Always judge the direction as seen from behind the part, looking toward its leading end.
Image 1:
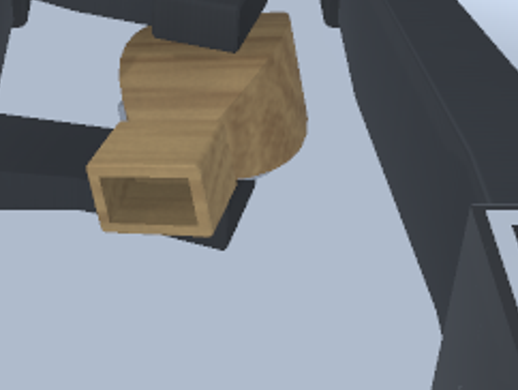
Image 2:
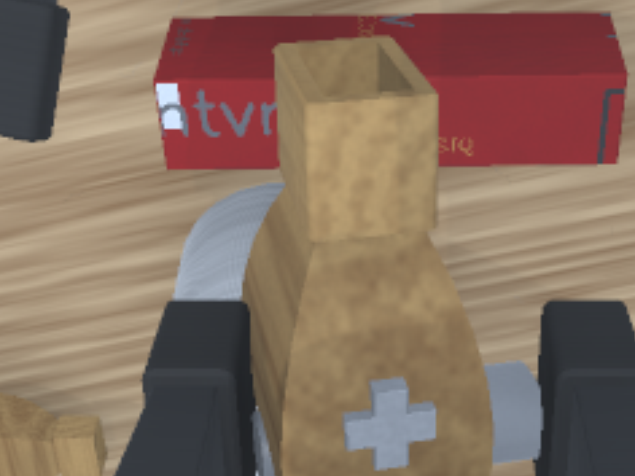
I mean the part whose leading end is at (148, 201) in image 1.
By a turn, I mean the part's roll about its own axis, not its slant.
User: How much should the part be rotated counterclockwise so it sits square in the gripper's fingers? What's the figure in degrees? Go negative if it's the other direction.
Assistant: +14
